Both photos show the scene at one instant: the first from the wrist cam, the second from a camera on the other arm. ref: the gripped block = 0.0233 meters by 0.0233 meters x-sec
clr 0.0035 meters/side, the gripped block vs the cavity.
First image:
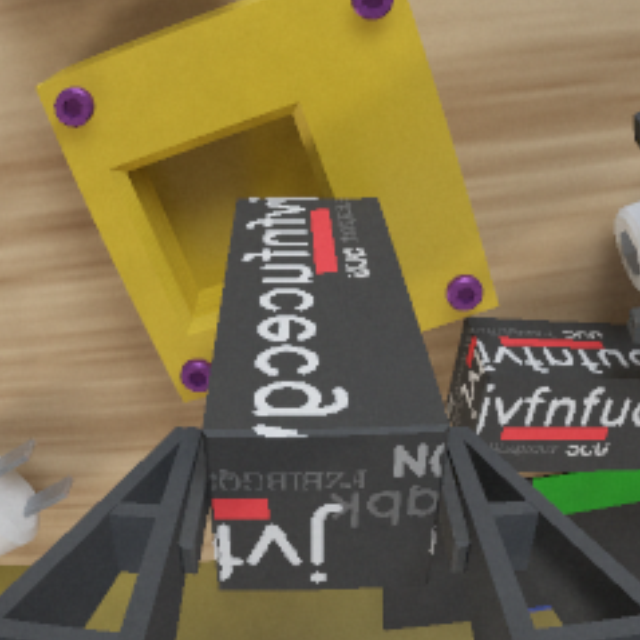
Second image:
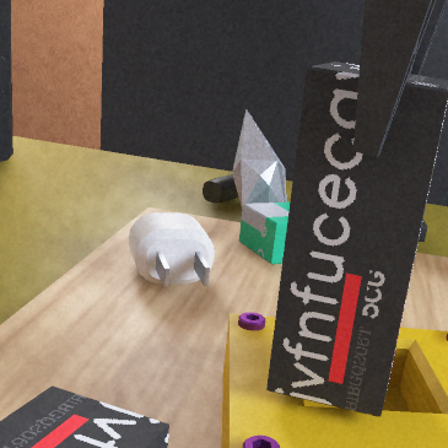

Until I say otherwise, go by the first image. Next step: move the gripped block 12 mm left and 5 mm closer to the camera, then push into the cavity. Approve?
No. Turn the gripped block 19.2 degrees counterclockwise, as seen from its rear end. Then make that move, and guide it straight in.
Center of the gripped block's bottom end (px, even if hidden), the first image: [307, 261]
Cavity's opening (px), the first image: [238, 226]
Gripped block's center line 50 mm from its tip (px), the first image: [320, 445]
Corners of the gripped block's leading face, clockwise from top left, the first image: [240, 200], [374, 199], [370, 316], [244, 318]
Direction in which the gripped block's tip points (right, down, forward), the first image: [-0.03, -0.34, 0.94]
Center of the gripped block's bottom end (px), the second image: [333, 376]
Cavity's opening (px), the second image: [364, 368]
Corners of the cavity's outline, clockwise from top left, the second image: [293, 333], [410, 342], [446, 408], [306, 400]
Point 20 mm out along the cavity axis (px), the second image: [380, 289]
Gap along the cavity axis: 3 mm
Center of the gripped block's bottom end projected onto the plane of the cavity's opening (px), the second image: [331, 387]
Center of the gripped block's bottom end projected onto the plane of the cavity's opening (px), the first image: [307, 254]
